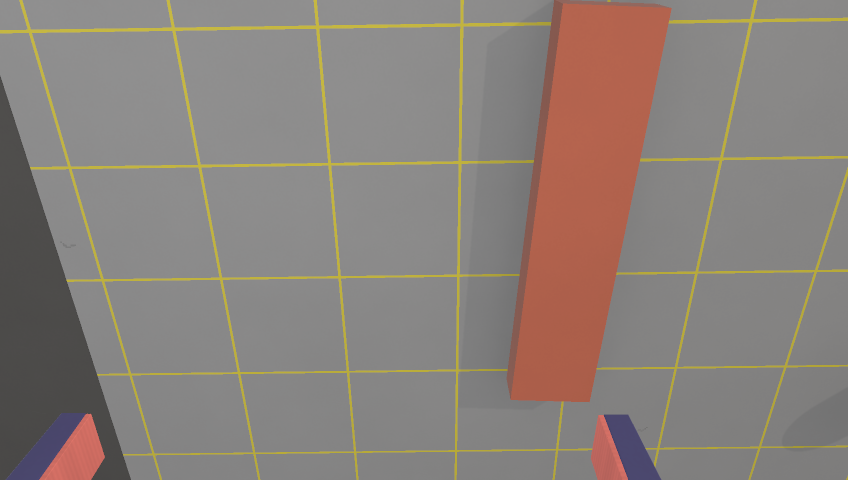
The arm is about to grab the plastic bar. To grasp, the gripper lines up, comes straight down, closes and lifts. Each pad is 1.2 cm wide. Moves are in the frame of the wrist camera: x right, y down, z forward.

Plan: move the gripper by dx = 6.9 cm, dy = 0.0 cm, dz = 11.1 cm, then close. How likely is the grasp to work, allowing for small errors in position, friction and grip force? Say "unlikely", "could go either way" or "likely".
unlikely
